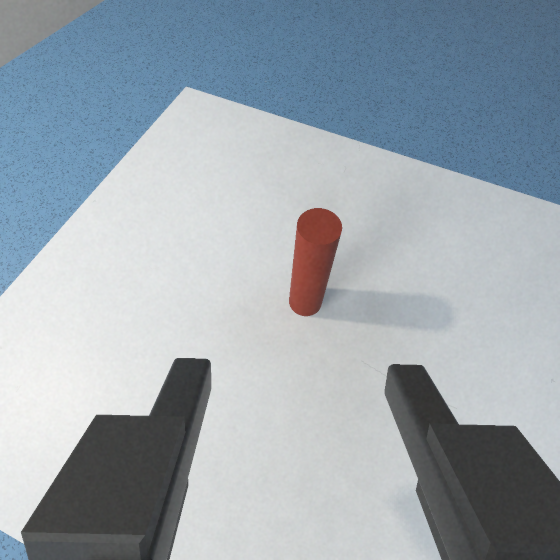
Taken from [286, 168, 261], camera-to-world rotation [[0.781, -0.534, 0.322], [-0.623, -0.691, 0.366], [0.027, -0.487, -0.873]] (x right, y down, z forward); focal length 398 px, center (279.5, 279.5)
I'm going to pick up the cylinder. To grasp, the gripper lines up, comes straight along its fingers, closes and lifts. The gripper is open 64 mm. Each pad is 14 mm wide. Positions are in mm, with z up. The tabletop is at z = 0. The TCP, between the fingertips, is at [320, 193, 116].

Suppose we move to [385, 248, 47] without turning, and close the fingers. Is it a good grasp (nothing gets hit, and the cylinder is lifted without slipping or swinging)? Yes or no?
Yes

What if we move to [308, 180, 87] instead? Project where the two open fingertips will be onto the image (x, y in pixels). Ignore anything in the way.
[213, 434] and [368, 438]

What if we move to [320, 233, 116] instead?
[155, 296] and [313, 301]
